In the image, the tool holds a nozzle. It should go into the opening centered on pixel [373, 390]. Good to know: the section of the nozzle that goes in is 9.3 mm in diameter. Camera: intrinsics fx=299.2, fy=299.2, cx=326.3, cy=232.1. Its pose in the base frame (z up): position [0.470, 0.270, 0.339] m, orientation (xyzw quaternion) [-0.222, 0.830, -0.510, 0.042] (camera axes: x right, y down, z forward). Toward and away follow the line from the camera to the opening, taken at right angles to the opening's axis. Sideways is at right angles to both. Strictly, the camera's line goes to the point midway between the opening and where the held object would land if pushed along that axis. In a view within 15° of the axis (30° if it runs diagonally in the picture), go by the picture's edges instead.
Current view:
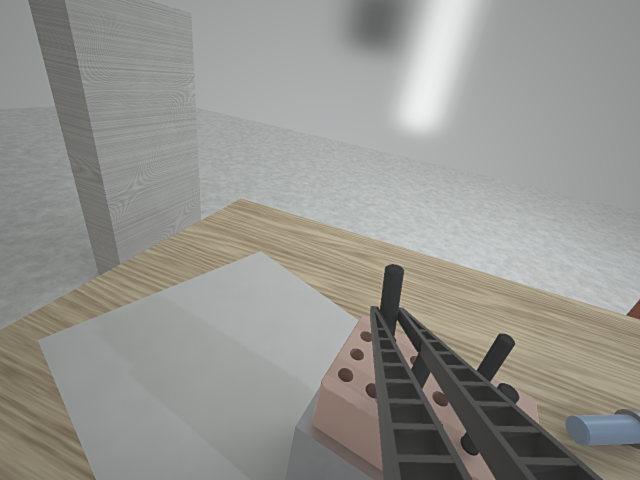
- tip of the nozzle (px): (376, 401)
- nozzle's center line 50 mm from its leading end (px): (385, 334)
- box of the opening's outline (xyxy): [365, 383, 381, 398]
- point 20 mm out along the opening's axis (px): (381, 370)
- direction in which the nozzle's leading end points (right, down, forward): [-0.04, 0.94, 0.35]
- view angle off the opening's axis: 37°
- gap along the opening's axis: 1.6 mm
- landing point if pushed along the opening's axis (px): (376, 403)
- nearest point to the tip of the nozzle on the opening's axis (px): (374, 389)
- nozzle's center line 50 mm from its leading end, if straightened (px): (399, 344)
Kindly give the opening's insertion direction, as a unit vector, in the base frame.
[0.00, 0.00, -1.00]
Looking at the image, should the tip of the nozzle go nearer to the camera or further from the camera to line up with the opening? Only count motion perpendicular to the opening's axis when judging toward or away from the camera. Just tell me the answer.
further
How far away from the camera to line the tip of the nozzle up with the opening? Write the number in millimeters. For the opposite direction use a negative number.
+6.8
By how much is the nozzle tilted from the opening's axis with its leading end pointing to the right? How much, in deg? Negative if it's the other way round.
+10
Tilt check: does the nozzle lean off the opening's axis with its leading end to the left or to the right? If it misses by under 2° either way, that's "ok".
right
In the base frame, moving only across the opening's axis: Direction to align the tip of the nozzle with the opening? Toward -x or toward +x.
+x
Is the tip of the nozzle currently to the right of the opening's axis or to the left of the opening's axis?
right
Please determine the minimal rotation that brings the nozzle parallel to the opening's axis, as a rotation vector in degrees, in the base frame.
[-5, -9, 0]
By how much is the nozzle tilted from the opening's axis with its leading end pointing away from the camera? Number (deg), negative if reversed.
-4
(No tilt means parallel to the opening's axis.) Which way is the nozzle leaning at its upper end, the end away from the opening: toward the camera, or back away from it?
Back away from it
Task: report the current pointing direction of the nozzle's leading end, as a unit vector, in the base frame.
[-0.16, 0.08, -0.98]
